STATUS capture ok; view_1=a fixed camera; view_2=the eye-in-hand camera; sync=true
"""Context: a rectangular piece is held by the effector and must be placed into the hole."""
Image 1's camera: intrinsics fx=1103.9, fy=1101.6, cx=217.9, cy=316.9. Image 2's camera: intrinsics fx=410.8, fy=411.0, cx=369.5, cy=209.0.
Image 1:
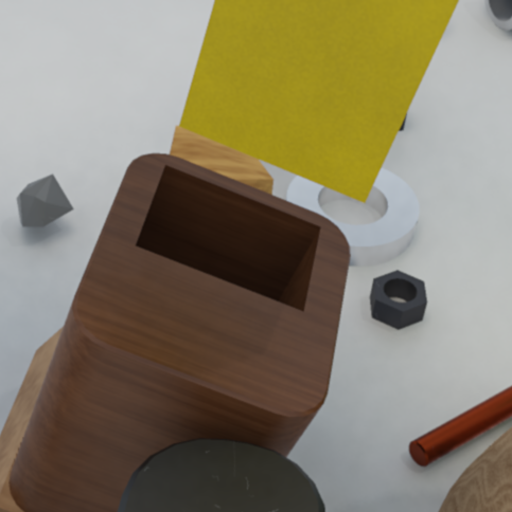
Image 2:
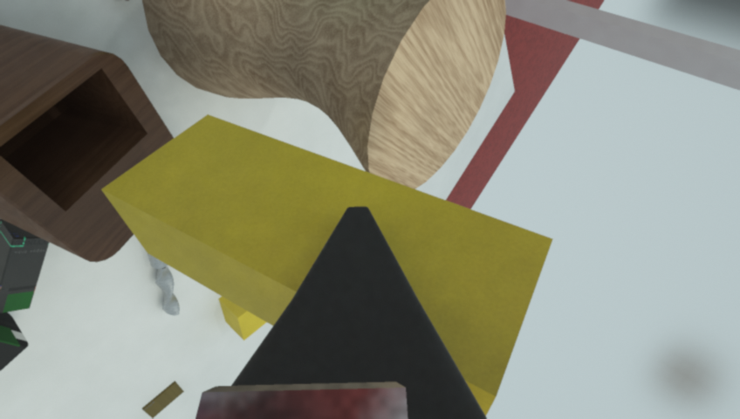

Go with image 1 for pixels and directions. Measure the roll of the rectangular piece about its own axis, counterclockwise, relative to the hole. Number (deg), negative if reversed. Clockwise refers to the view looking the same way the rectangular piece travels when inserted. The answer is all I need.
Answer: -7
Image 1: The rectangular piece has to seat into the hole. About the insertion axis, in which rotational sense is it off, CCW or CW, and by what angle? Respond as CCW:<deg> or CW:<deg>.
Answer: CW:7
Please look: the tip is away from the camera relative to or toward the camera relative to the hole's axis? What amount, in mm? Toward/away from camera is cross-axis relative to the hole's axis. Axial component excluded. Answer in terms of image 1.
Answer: toward, 6 mm
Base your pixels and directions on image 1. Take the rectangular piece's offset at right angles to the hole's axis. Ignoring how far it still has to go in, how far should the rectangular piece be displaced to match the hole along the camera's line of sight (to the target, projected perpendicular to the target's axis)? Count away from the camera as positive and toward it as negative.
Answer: +6 mm
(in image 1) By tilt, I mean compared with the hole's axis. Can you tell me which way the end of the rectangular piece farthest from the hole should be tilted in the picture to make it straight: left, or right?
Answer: Right
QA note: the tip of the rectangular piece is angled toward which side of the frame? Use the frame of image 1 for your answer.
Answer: Right
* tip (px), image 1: (290, 127)
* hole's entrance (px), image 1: (232, 235)
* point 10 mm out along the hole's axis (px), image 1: (247, 205)
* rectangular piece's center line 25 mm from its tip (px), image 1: (330, 20)
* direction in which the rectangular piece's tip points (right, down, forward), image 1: [-0.25, 0.66, 0.70]
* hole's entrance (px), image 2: (83, 140)
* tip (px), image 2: (177, 183)
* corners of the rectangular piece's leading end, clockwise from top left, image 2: (101, 189), (207, 114), (232, 179), (147, 253)
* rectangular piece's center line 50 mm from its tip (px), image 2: (304, 242)
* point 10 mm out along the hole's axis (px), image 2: (104, 148)
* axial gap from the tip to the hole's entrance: 38 mm
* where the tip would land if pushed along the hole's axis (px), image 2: (94, 152)
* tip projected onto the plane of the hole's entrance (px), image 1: (228, 252)
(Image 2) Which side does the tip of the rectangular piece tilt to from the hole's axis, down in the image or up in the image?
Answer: up
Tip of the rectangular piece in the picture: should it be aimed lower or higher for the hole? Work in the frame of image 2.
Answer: lower
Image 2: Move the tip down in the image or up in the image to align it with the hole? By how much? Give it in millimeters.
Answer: up, 2 mm
